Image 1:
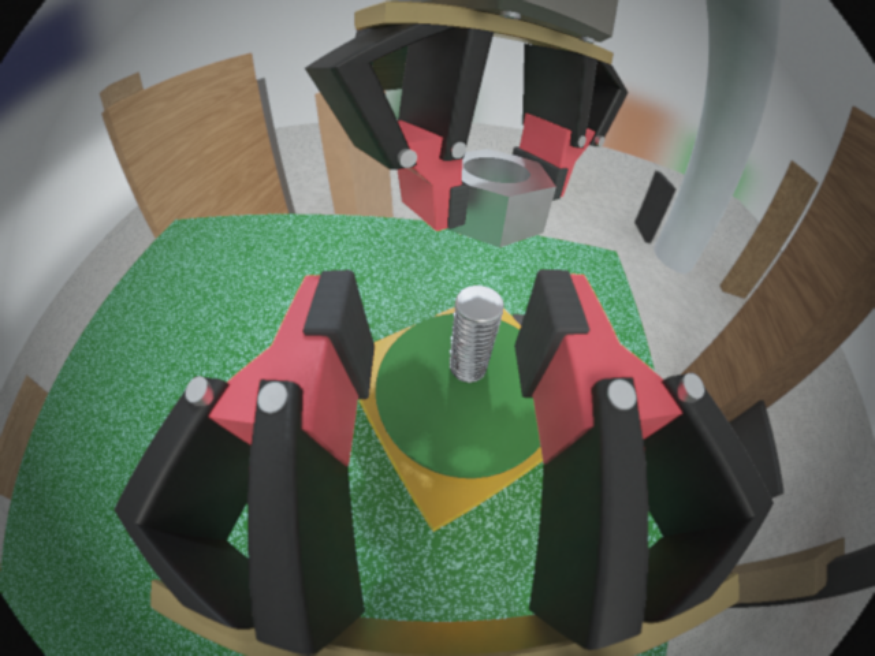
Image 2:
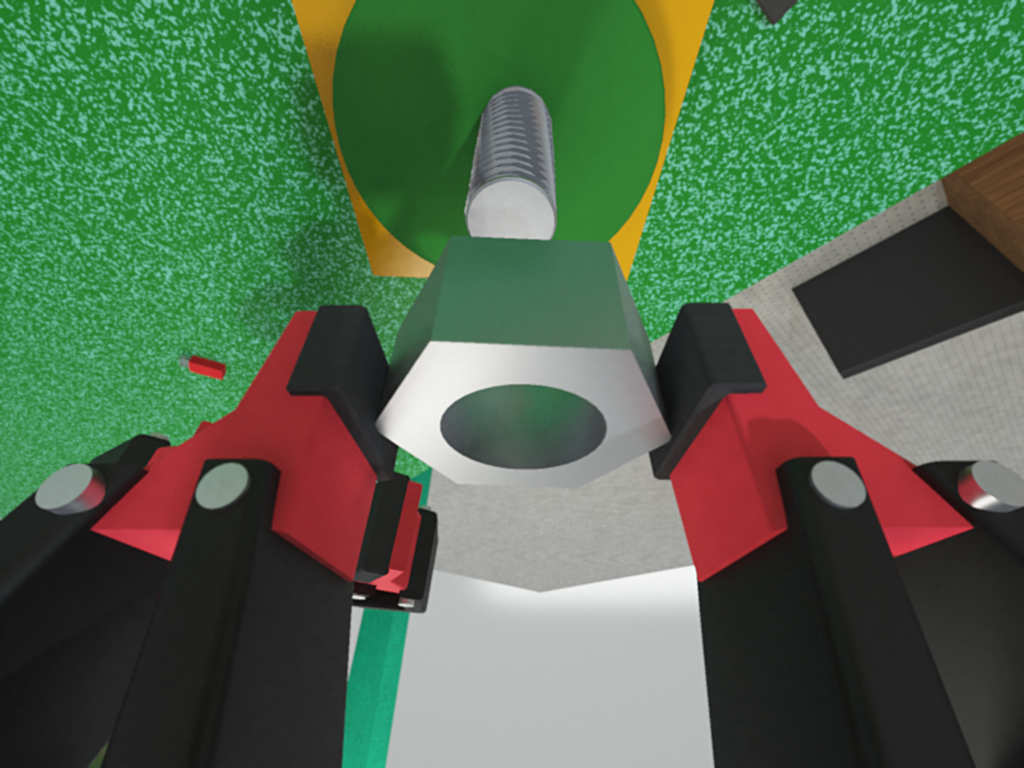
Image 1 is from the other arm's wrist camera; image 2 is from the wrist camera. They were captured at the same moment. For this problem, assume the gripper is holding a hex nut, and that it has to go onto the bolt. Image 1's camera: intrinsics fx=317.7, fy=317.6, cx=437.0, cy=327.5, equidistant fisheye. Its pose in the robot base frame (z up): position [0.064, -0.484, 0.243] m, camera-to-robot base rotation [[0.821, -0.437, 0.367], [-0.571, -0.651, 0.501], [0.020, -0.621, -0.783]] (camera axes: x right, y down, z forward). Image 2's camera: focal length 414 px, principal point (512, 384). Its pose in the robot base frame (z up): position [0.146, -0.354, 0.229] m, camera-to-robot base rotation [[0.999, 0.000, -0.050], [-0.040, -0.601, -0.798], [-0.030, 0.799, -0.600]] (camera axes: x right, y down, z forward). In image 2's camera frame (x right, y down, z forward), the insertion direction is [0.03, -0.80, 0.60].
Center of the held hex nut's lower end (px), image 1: (490, 215)
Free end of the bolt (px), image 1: (480, 302)
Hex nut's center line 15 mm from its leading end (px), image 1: (495, 181)
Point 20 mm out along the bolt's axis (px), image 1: (485, 270)
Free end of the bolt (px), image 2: (510, 223)
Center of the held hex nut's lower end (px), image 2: (524, 333)
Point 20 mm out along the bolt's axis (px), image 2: (508, 274)
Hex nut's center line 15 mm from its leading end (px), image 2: (523, 403)
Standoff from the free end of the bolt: 43.6 mm
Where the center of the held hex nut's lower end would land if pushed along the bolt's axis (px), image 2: (526, 201)
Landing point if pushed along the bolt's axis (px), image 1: (478, 291)
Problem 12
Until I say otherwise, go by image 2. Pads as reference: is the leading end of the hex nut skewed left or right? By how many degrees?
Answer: 2° right
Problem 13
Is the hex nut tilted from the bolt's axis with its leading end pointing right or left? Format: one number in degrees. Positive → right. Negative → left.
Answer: 0
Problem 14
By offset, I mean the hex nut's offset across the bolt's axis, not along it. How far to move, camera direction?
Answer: 6.0 mm away from the camera.
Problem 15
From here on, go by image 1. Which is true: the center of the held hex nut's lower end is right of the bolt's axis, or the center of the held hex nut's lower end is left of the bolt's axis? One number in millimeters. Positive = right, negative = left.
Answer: -1.4
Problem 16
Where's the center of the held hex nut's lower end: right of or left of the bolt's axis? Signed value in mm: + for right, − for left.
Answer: -1.4
